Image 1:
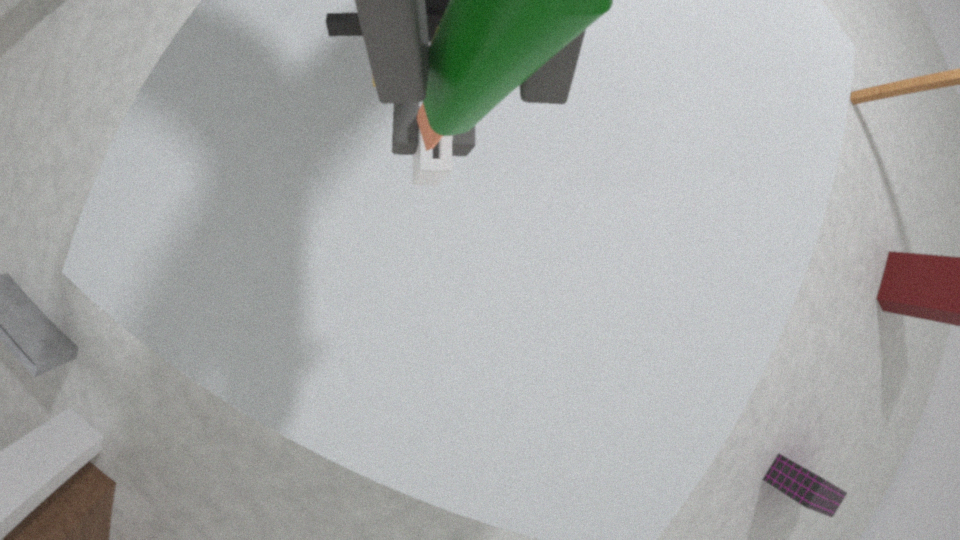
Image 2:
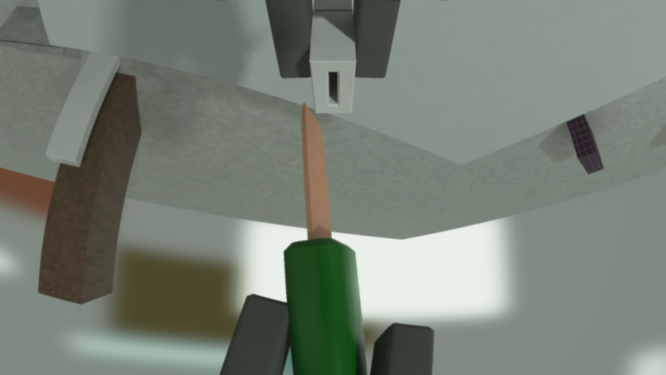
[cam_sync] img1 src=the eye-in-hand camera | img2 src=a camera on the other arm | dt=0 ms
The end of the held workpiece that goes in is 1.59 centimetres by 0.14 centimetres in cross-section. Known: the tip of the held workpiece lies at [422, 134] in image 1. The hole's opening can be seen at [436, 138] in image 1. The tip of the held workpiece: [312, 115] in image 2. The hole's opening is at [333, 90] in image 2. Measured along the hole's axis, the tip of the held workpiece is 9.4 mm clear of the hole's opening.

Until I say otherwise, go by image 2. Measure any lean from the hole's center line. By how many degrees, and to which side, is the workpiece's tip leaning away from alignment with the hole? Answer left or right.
5 degrees, left
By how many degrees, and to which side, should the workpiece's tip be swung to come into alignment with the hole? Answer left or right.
5 degrees, right
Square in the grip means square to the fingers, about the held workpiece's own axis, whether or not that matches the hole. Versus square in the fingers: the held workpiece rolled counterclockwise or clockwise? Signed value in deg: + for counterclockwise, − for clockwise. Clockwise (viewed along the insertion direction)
17
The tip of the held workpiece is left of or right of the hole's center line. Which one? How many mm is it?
7 mm left
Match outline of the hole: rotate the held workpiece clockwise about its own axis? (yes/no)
Yes
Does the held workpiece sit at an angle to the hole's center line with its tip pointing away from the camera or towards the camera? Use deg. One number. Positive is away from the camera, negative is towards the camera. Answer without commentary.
2
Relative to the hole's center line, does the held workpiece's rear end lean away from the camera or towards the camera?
Towards
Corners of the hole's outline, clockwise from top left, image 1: [433, 118], [440, 119], [439, 158], [432, 158]
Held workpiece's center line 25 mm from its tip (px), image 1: [434, 115]
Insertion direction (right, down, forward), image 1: [-0.22, -0.09, 0.97]
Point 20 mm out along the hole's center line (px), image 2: [333, 143]
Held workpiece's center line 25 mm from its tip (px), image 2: [317, 188]
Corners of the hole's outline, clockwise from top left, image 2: [328, 73], [337, 73], [337, 105], [329, 105]
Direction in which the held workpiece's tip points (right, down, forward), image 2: [-0.09, -0.93, 0.35]
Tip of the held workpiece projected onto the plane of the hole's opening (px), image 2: [313, 91]
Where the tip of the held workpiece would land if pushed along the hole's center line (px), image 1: [420, 139]
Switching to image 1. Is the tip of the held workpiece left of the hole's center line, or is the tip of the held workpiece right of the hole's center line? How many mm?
7 mm left
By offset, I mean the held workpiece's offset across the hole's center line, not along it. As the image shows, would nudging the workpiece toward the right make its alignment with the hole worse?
No
